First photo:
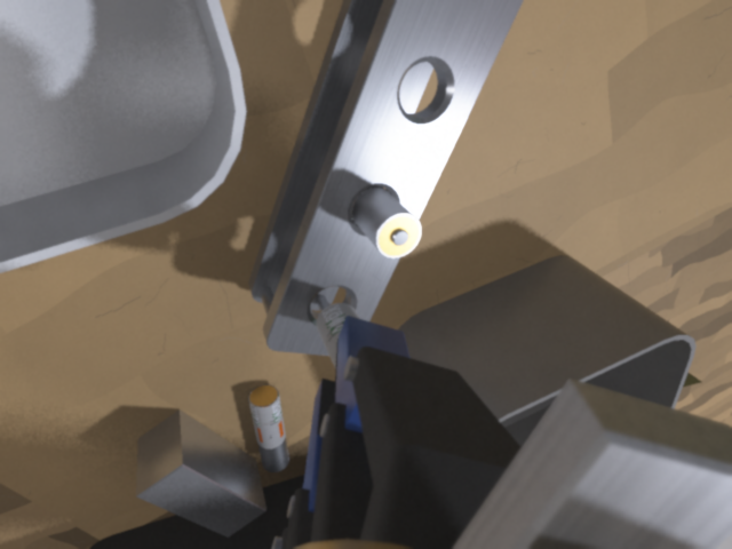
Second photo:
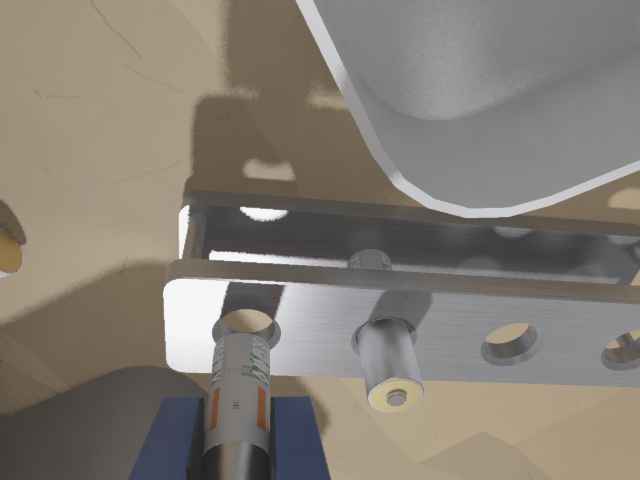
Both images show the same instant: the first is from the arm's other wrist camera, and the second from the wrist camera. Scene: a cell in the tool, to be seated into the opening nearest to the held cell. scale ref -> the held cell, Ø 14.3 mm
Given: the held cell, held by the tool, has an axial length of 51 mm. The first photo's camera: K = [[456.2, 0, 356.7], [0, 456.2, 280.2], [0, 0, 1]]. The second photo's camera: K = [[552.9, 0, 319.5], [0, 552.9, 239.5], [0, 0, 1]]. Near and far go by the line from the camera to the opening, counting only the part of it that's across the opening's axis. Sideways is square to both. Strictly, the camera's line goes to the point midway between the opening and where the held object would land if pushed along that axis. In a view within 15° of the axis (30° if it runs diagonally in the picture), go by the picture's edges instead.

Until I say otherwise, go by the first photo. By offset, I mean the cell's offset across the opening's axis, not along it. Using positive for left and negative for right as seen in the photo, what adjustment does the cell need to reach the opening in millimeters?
-0.9 mm
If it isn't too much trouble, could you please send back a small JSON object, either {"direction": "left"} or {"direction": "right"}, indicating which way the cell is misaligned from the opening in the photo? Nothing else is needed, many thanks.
{"direction": "left"}
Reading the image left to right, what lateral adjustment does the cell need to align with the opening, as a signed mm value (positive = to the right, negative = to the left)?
+0.9 mm
